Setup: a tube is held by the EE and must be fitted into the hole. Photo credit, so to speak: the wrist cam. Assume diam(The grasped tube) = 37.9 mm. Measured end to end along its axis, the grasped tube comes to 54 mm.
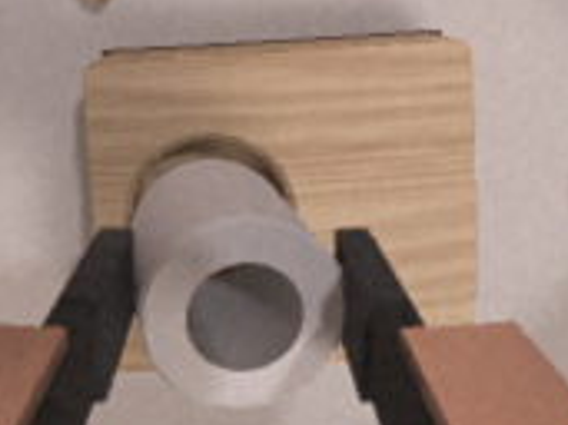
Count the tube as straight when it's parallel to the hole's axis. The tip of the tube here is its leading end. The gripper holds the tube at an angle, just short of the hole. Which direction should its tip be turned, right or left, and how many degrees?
Right, 8 degrees

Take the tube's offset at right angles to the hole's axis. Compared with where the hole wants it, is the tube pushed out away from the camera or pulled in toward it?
Pushed out
